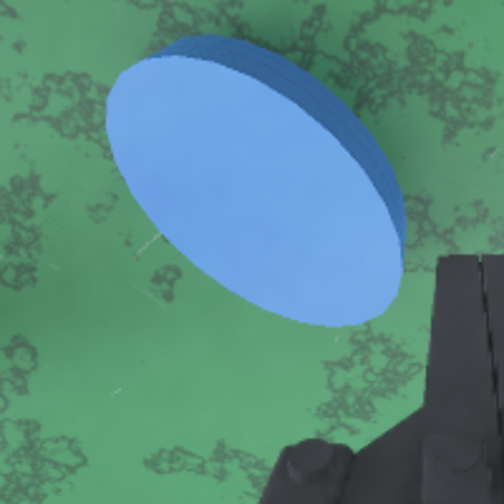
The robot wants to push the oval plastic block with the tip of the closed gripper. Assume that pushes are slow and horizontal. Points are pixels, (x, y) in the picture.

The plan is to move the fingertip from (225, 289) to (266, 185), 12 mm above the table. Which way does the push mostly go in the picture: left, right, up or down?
up

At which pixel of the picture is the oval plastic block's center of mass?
(271, 180)

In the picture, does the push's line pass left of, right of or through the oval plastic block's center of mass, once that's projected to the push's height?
Through it

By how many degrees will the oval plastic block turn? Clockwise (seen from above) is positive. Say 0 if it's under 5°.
0
